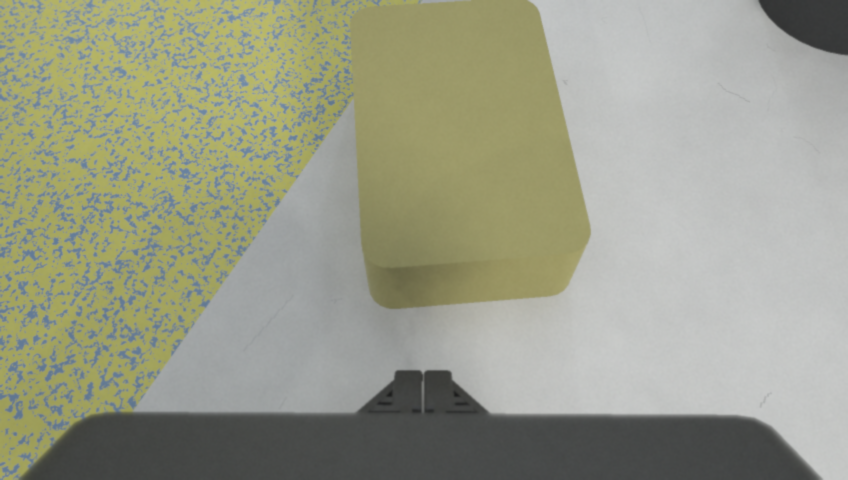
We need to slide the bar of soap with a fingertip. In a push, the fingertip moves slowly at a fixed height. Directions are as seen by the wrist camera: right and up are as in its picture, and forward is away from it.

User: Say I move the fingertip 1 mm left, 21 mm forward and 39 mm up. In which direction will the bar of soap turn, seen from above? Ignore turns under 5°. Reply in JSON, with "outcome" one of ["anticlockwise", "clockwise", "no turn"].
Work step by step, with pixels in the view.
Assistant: The push goes from (423, 386) to (419, 218).
In the view, it goes mostly up.
The center of mass is at (457, 145).
The push's line passes left of the center of mass.
Pushing up, left of the center of mass, turns it clockwise.
Answer: {"outcome": "clockwise"}
